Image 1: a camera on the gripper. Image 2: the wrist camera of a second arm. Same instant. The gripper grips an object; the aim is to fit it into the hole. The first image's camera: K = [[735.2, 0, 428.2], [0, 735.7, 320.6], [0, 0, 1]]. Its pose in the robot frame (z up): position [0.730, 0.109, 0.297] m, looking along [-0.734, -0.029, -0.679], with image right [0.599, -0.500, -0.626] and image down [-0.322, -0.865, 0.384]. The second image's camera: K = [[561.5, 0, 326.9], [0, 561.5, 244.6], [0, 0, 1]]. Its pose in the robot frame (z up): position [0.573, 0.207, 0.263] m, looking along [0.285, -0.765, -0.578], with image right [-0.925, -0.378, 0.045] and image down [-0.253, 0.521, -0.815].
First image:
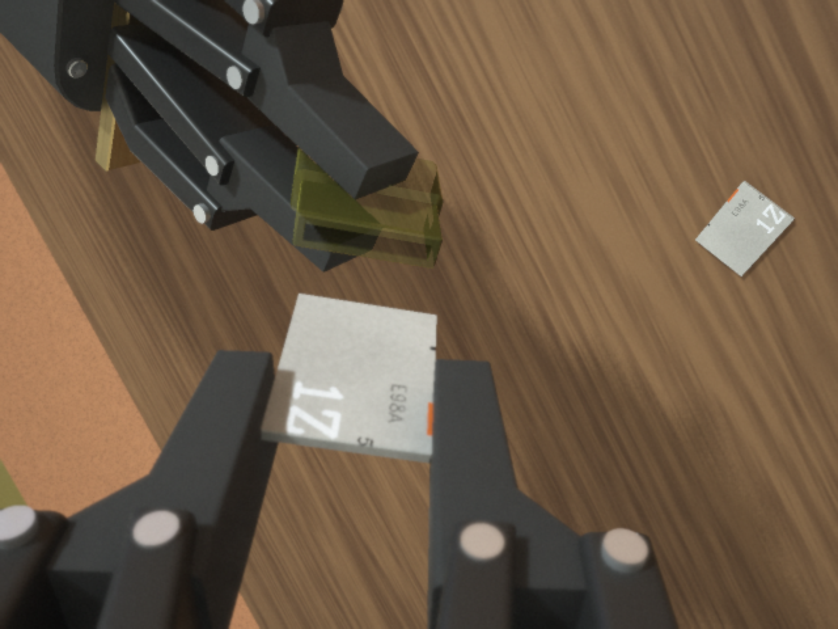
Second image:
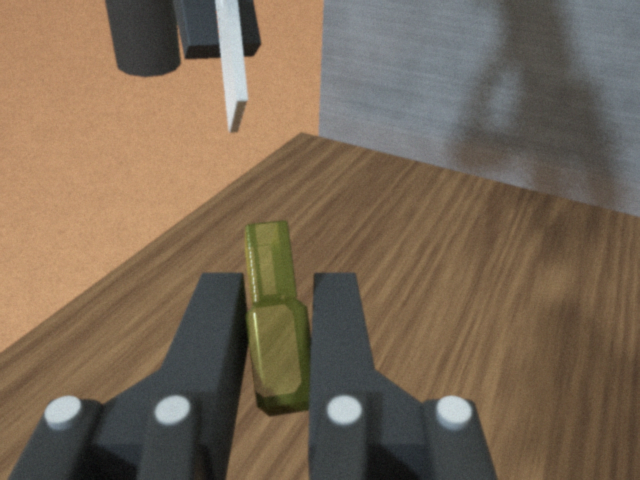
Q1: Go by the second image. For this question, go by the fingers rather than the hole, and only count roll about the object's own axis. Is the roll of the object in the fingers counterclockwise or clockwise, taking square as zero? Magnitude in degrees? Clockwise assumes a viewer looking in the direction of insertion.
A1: Clockwise, 8 deg

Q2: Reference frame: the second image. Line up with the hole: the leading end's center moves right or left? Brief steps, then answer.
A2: Leading end at [237, 118], hole at [263, 235]
Gap along the axis ≈ 24.7 mm
Pushed straight in, it lands at [251, 236]
Its miss has a component of 12.5 px left
Scale that way ≈ 5.0 px/mm
Offset = 12.5 / 5.0 = 2.5 mm
So: Right

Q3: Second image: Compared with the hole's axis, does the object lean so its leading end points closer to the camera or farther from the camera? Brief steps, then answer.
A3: Leading end at [237, 118]
20 mm back along its center line: [227, 23]
If it were straight, that would be at [227, 27]
The difference has a component of 5.2 px closer to the camera
At about 2.55 px/mm, that's 5.2 / 2.55 = 2.0 mm
Its rear end leans asin(2.0 / 20) = 6° that way, so its leading end points farther from the camera
So: Farther

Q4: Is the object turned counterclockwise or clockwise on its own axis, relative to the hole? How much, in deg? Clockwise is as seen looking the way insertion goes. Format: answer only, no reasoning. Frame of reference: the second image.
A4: Counterclockwise, 4 deg
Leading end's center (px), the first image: [367, 308]
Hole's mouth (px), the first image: [368, 242]
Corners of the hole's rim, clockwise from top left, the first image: [305, 223], [432, 245], [427, 261], [302, 240]
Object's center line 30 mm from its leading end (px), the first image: [348, 436]
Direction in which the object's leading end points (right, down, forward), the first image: [0.03, -0.62, 0.78]
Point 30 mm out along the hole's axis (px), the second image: [246, 95]
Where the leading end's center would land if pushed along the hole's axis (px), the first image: [366, 231]
